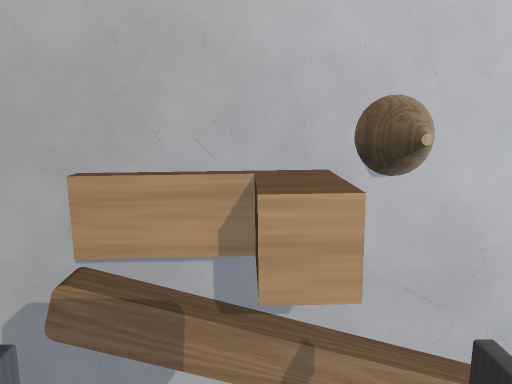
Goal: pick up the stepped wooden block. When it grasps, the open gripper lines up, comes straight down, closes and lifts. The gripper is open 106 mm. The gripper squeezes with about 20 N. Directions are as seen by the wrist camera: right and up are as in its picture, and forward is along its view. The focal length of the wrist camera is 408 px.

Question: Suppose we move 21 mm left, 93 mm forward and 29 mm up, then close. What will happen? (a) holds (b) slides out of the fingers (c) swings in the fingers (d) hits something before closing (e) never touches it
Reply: d

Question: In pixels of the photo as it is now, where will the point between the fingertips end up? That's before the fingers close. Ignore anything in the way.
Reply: (205, 222)

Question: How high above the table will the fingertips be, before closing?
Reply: 18 mm
